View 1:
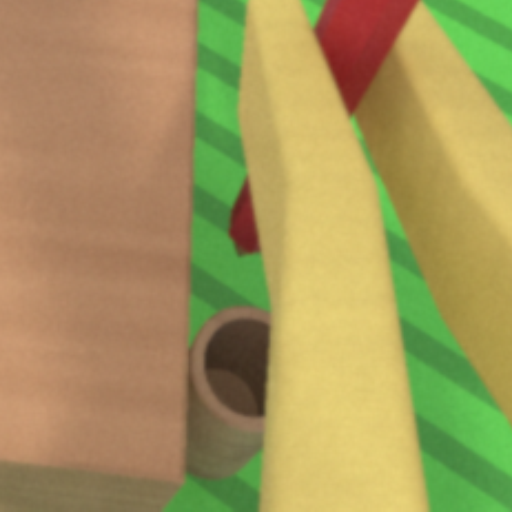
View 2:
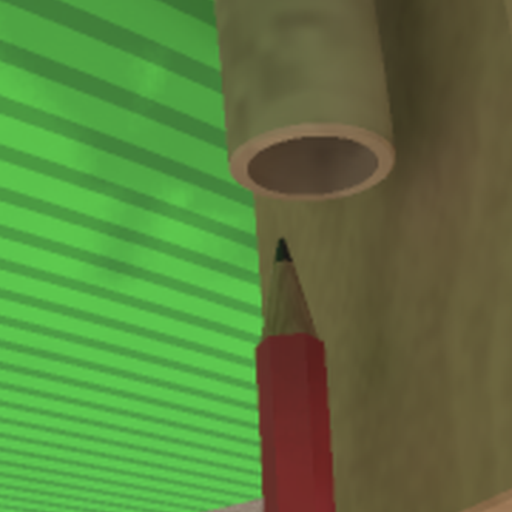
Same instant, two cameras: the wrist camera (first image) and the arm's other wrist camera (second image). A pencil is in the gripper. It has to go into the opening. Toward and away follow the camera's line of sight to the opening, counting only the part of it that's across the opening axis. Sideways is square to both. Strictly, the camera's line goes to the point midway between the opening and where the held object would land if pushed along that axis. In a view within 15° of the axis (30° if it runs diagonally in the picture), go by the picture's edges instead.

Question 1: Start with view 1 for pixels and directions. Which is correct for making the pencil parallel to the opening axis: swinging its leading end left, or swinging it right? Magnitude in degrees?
0.0°
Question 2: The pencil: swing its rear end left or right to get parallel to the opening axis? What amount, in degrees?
0.0°
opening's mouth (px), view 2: (312, 167)
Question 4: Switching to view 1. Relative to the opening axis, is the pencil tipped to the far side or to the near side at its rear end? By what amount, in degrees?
0.0°
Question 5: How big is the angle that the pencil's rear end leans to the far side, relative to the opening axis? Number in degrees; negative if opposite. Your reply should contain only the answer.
0.0
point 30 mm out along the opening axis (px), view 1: (291, 310)
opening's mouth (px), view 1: (250, 366)
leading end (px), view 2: (281, 239)
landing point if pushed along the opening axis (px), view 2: (280, 229)
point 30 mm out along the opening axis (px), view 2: (337, 466)
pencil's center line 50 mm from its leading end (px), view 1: (309, 119)
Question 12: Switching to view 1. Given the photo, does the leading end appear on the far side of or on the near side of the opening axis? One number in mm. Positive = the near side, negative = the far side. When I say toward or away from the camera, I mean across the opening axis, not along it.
-12
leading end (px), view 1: (239, 254)
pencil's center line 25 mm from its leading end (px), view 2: (296, 465)
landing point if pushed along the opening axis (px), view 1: (238, 256)
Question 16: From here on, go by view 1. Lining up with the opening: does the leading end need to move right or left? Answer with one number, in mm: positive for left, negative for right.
-9
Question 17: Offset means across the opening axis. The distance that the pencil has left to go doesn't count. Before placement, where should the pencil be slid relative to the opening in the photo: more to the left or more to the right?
It should be slid more to the right.
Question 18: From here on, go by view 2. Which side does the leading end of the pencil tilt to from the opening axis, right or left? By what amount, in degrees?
0.0°
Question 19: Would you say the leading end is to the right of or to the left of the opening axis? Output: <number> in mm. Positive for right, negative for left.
-4
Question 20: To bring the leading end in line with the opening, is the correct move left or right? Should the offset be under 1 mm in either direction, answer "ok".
right
